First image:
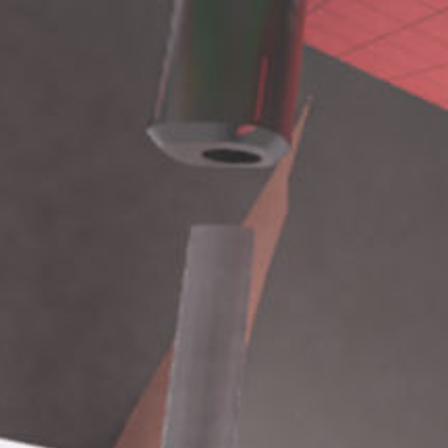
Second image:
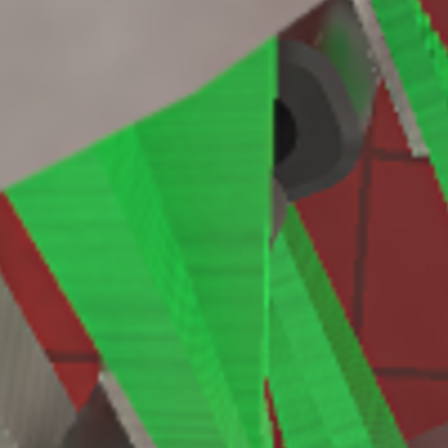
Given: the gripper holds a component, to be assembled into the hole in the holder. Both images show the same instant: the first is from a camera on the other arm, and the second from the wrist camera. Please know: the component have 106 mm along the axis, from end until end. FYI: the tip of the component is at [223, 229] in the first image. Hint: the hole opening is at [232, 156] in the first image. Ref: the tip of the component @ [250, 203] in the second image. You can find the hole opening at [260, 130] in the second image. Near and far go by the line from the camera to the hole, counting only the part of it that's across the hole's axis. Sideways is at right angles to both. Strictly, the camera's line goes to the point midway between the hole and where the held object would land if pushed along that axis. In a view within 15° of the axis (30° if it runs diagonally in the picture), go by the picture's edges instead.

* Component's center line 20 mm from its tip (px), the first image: [204, 395]
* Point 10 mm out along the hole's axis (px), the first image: [221, 225]
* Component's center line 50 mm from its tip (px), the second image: [155, 384]
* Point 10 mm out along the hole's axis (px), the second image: [248, 154]
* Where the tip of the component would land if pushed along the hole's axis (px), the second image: [263, 174]
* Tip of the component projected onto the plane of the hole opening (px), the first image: [235, 148]

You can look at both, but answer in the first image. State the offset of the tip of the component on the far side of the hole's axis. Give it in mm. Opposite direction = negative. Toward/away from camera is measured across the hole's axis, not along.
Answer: -5.2

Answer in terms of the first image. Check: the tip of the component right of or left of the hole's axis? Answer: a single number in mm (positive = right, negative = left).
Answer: 0.3

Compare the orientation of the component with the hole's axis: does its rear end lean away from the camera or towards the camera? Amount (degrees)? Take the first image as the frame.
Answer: 0 degrees
